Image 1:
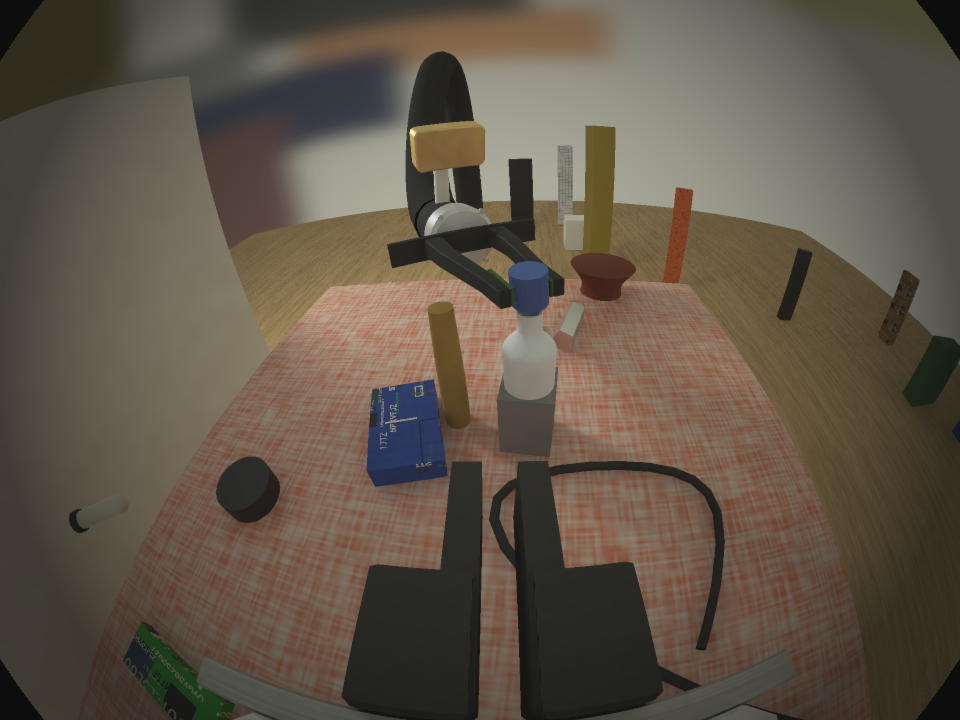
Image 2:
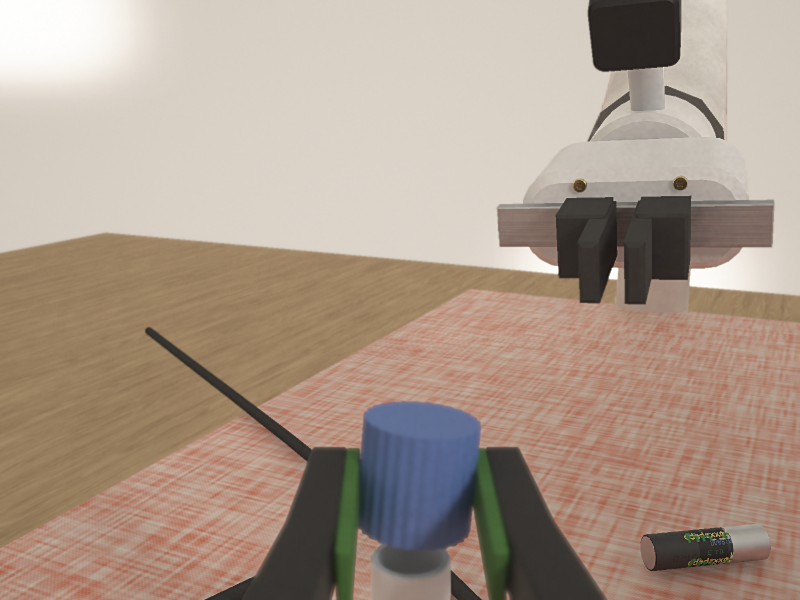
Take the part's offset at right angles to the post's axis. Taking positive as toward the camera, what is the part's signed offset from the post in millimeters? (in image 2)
-1.0 mm

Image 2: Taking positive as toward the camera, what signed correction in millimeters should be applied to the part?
+1.0 mm

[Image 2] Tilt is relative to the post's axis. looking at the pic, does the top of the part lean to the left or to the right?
right

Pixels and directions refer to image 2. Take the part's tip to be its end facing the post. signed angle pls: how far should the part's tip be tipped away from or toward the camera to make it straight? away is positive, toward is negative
+3.1°
